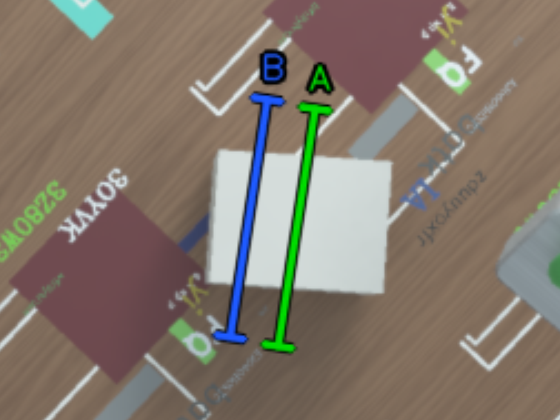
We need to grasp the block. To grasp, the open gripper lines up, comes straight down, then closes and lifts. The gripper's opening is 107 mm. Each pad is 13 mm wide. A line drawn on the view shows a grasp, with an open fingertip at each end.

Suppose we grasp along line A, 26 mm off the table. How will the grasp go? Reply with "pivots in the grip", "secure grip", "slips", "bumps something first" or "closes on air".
secure grip
